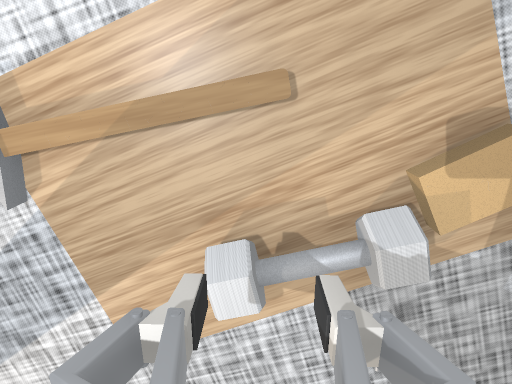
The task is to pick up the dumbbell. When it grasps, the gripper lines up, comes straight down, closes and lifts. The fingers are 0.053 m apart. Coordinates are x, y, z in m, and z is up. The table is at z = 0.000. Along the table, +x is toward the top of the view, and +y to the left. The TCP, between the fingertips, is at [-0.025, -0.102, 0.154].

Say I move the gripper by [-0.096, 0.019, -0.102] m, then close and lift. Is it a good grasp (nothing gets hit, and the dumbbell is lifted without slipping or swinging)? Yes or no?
No
